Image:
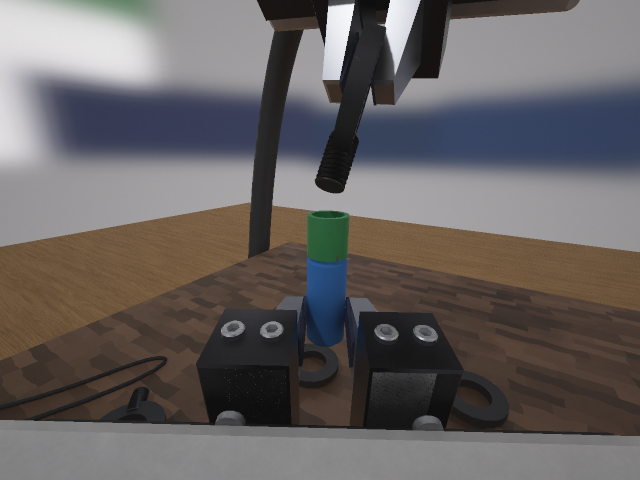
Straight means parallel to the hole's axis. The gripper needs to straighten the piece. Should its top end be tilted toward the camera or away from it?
toward
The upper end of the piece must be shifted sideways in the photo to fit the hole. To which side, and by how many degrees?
Left, 15°
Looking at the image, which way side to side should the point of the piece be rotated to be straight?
Right
